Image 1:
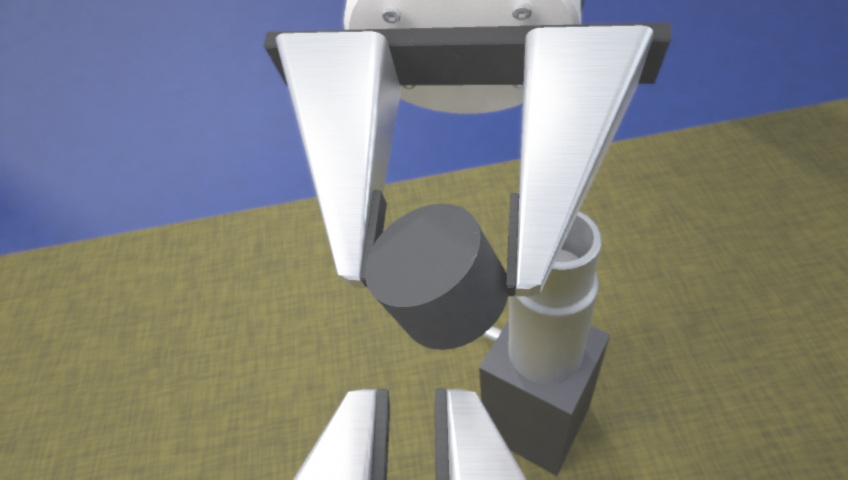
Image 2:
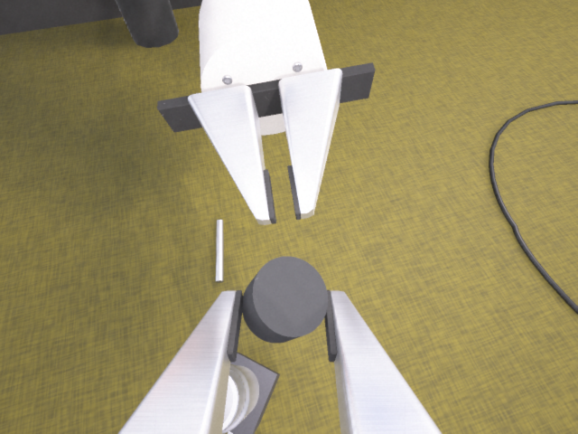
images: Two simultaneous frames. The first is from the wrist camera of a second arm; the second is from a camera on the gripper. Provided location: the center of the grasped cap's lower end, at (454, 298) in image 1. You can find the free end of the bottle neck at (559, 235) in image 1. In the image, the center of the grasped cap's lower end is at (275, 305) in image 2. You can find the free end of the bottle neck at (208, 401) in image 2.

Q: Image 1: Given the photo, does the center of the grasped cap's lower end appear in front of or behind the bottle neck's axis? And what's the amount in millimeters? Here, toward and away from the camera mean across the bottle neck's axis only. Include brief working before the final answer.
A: Image 1: leading end at (454, 298), bottle neck at (559, 235)
Image 2: leading end at (275, 305), bottle neck at (208, 401)
Let g be the gap along the axis, d the offset away from image 1's camera, and s the offset to the right in image 1
s ≈ -27.8 mm
In image 1 it looks -18.4 mm out along the axis: 0.65 g + 0.75 d + 0.09 s = -18.4
In image 2 it looks -25.2 mm across the axis (down is positive): 0.96 d - 0.27 s = -25.2
Solving: g = 14.9 mm, d = -34.1 mm
Answer: In front, 34.1 mm
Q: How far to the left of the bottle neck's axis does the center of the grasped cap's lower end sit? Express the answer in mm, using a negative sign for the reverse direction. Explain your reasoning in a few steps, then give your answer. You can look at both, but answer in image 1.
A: Leading end at (454, 298), bottle neck at (559, 235)
Gap along the axis ≈ 15.0 mm
Pushed straight on, it lands at (457, 329)
Its miss has a component of 98.9 px to the left
Scale that way ≈ 3.56 px/mm
Offset = 98.9 / 3.56 = 27.8 mm
Answer: 27.8
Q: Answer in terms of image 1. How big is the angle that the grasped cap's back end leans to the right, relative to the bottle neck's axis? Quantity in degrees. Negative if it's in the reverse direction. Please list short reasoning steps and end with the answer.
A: Leading end at (454, 298)
10 mm back along its center line: (437, 275)
If it were straight, that would be at (451, 274)
The difference has a component of 14.0 px to the left
At about 4.2 px/mm, that's 14.0 / 4.2 = 3.3 mm
Its back end leans asin(3.3 / 10) = 19° that way, so its leading end points to the right
Answer: -19
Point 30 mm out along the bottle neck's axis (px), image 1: (568, 160)
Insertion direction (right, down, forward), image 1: [0.10, 0.64, 0.76]
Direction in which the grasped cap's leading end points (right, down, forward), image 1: [0.43, 0.60, 0.68]
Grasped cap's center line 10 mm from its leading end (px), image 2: (283, 300)
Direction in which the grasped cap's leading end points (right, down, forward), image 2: [-0.33, 0.47, 0.82]
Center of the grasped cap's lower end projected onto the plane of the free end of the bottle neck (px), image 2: (277, 312)
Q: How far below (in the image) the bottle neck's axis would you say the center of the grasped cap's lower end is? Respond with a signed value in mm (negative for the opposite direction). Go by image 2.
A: -34.4
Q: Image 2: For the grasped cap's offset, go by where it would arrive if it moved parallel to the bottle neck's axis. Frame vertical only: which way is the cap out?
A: Toward the top
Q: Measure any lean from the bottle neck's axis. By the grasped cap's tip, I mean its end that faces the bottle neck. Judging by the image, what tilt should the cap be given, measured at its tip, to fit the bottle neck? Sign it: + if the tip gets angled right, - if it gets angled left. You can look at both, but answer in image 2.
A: 19°
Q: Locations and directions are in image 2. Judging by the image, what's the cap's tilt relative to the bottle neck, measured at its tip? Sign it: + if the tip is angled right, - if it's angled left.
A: -19°
